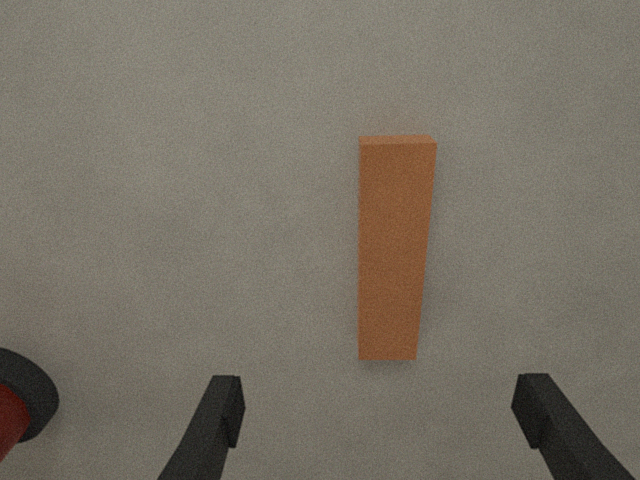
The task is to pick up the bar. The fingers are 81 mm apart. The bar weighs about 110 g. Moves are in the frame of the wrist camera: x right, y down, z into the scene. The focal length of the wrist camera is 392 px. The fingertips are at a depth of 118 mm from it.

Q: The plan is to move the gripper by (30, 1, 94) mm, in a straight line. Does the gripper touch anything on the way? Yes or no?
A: No

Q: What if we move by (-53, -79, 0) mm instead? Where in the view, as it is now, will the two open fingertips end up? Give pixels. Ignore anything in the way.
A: (72, 133) and (336, 123)

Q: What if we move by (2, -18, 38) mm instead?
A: (266, 310) and (471, 307)

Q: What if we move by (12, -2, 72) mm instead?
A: (297, 331) and (465, 329)

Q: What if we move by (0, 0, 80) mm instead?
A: (274, 330) and (434, 328)

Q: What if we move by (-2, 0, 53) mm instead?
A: (261, 345) and (448, 343)

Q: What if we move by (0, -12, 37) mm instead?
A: (261, 325) and (467, 322)

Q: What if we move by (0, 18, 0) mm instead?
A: (243, 451) and (513, 451)
